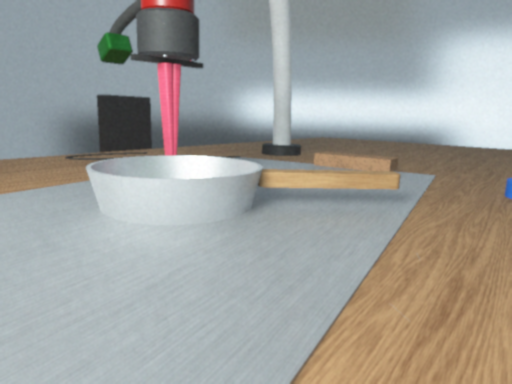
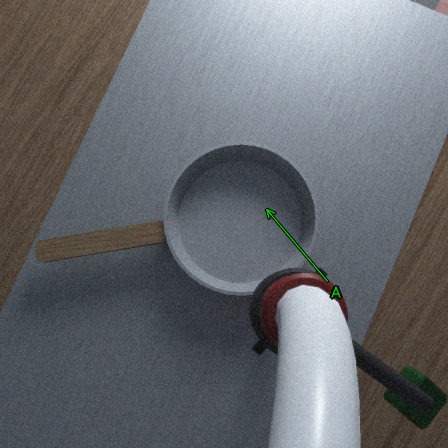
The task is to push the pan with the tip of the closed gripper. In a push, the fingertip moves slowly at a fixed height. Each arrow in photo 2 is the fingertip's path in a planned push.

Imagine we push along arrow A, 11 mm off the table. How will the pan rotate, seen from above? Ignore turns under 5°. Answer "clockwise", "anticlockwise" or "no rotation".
anticlockwise
